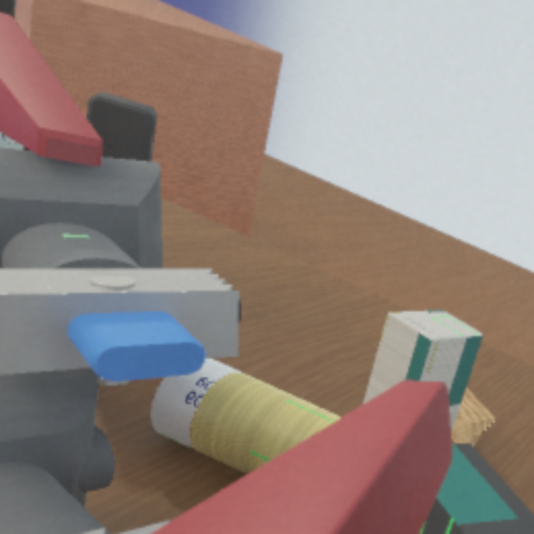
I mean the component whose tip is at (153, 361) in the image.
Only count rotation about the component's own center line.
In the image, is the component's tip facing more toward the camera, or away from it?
toward

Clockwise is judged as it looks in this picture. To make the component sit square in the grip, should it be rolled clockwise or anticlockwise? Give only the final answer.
clockwise
